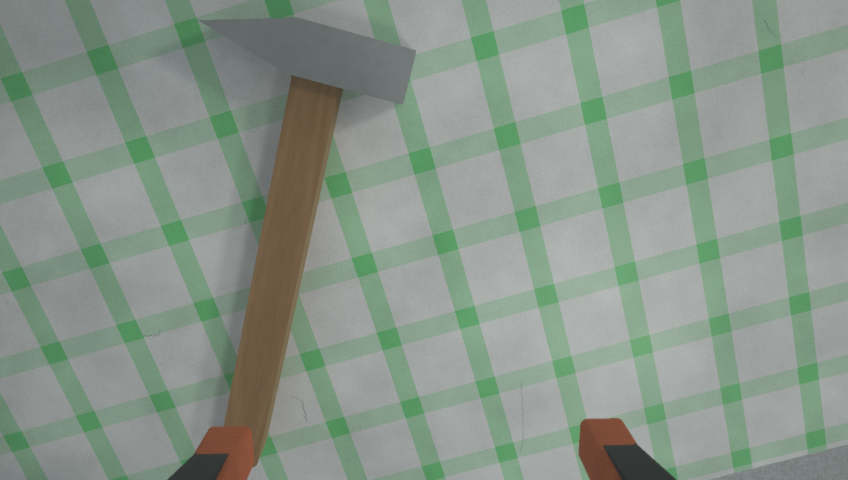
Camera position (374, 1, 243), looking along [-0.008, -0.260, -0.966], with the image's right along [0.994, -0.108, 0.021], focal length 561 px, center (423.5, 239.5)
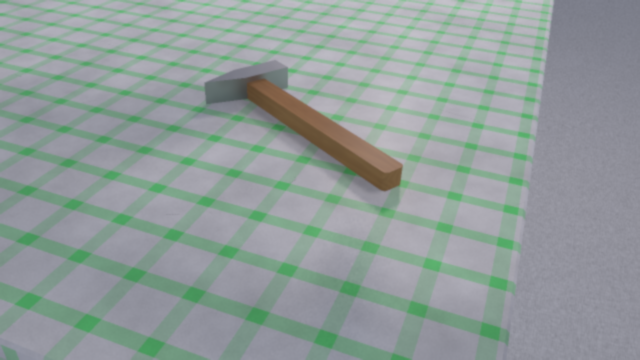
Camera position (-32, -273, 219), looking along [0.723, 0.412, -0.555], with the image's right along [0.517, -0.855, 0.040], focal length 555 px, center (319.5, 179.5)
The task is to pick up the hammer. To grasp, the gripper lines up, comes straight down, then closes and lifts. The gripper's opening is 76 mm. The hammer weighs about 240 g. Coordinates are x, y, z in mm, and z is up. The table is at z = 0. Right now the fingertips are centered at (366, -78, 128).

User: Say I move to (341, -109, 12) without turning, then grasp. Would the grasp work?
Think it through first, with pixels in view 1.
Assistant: Open fingertips: (281, 351) and (451, 348)
Their height above the table: 12 mm
Way in: a finger hits the hammer at (258, 345).
Answer: No.
